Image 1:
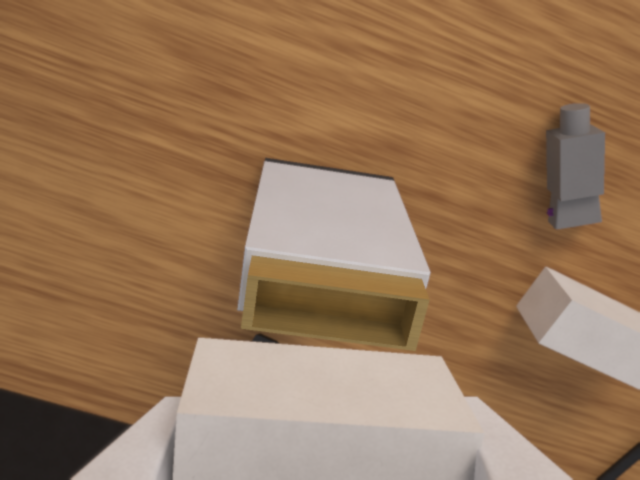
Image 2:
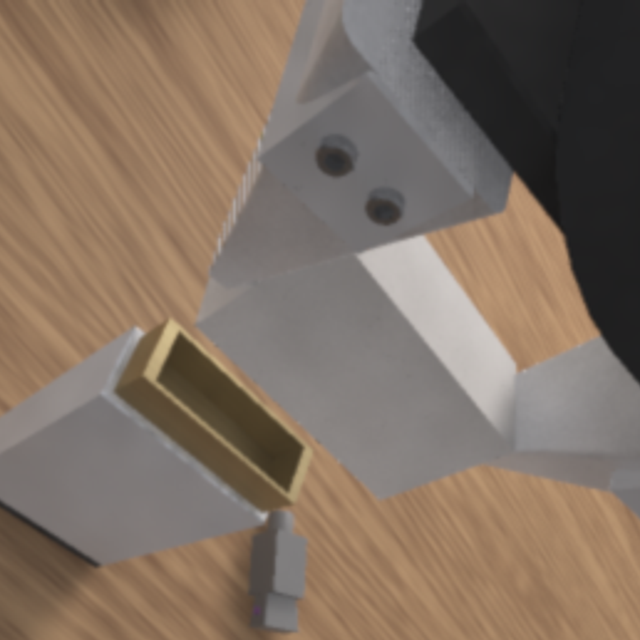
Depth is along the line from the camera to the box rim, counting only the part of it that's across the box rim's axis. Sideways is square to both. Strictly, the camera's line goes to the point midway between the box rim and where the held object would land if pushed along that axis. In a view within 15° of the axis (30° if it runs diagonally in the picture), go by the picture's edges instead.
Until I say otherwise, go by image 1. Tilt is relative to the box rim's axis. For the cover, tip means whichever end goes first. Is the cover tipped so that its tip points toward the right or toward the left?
Its tip points toward the left.
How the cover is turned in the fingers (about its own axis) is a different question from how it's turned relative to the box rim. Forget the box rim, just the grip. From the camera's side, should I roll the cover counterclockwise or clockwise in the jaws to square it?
counterclockwise
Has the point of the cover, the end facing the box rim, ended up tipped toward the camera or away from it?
Away from it
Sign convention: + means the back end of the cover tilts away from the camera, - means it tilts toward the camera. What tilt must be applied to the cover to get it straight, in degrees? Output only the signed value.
+8
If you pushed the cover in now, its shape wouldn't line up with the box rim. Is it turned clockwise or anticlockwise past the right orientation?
It's turned anticlockwise past it.
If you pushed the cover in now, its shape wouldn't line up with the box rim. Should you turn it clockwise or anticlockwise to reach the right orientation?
Turn it clockwise.
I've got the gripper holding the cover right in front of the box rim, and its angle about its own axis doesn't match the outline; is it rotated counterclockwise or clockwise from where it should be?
It's rotated 2° counterclockwise from where it should be.
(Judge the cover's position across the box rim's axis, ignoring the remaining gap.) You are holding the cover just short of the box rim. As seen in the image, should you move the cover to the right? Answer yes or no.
Yes
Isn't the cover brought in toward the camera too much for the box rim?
No
